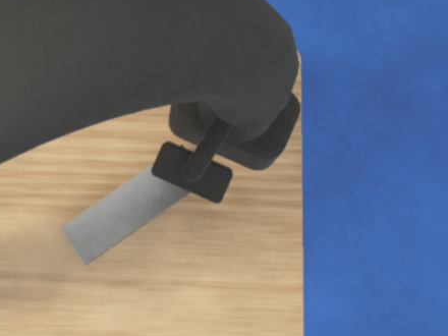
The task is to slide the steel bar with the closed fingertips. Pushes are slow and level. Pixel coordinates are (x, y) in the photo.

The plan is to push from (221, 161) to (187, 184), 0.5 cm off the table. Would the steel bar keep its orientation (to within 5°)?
Yes.
